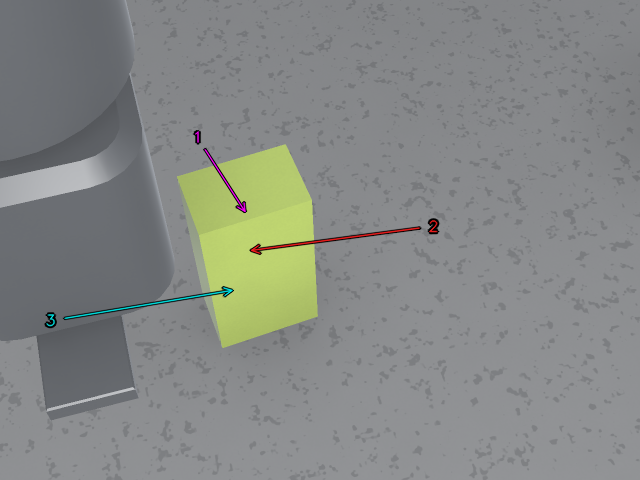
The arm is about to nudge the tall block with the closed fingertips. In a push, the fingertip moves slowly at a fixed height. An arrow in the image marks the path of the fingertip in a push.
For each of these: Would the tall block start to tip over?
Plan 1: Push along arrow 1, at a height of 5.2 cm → Yes
